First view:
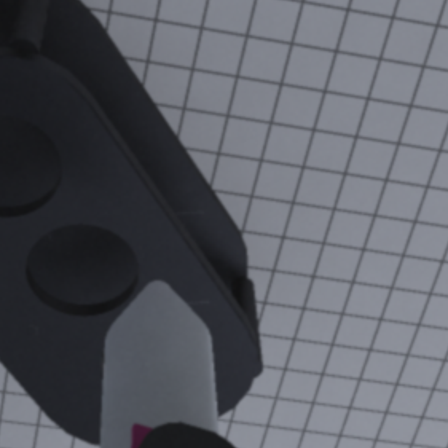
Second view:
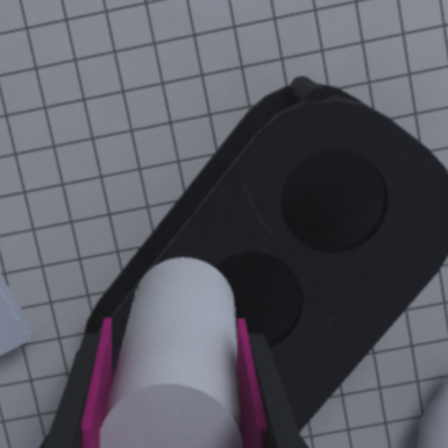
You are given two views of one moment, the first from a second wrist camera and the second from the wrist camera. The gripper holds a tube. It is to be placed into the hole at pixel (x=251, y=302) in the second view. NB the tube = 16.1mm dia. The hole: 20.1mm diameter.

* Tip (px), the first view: x=157, y=290
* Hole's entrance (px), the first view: x=82, y=271
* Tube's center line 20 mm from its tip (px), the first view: x=158, y=370
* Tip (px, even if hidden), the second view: x=186, y=280
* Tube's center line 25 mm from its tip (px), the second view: x=181, y=328
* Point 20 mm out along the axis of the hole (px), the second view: x=259, y=337
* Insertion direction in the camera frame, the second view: [0.02, -0.21, 0.98]
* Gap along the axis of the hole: 17 mm
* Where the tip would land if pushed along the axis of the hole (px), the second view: x=185, y=255
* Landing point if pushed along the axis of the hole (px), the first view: x=157, y=232

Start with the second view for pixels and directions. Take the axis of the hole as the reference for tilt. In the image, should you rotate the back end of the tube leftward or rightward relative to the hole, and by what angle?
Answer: Rightward, 2°

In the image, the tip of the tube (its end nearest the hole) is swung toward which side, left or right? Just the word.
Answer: right

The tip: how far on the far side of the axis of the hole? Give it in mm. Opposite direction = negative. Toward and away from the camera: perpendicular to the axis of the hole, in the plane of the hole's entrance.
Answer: -11

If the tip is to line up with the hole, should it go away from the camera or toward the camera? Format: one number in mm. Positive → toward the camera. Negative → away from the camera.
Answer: -11

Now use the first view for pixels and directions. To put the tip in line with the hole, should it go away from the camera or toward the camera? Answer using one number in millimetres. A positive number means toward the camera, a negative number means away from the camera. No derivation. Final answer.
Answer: -9

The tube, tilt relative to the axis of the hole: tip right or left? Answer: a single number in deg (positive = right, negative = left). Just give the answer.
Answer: -1

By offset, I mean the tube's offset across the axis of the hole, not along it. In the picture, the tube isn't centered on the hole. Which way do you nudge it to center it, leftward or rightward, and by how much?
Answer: Leftward, 13 mm
